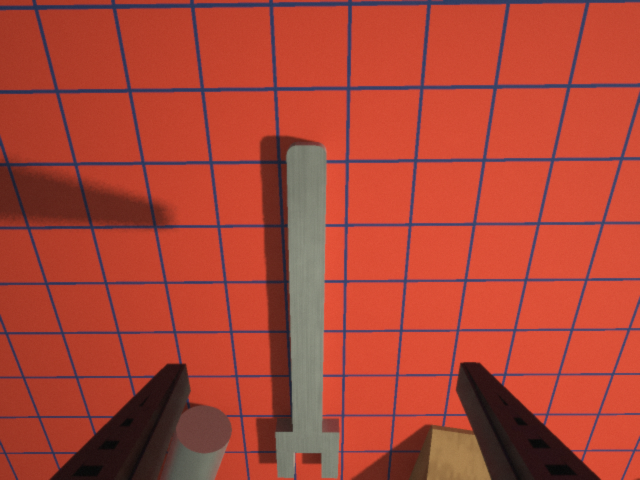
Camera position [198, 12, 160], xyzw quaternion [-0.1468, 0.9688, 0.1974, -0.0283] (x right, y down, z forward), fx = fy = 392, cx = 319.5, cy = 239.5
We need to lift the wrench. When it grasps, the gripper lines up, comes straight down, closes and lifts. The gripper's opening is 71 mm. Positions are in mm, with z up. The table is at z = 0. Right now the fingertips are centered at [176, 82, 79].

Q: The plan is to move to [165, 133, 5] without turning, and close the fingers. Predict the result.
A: It's held firmly, and lifts cleanly.

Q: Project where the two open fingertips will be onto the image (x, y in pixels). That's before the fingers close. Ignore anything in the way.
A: [239, 352] and [384, 351]

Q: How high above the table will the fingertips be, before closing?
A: 5 mm

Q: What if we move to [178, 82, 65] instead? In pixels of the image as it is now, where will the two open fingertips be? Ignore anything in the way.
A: [194, 342] and [434, 341]

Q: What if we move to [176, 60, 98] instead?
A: [177, 362] and [536, 361]

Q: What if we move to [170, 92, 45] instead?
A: [229, 333] and [429, 332]

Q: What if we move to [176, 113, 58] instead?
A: [192, 401] and [399, 400]

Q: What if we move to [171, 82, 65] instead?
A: [217, 348] and [456, 348]

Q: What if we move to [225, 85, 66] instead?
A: [26, 309] and [277, 308]

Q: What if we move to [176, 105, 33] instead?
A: [214, 338] and [395, 337]
